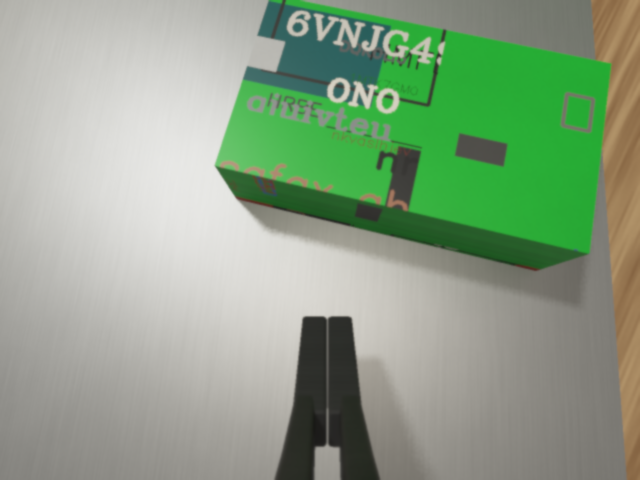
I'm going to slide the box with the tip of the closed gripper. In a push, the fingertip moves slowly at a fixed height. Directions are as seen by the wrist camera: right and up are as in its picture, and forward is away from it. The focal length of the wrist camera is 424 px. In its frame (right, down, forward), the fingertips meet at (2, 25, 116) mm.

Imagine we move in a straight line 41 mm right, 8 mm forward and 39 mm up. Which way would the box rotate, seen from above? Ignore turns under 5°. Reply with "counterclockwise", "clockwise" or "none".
counterclockwise

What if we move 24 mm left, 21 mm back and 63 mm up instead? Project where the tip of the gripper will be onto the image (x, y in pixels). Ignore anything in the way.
(220, 71)

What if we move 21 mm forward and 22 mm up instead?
(326, 249)

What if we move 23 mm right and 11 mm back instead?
(420, 339)
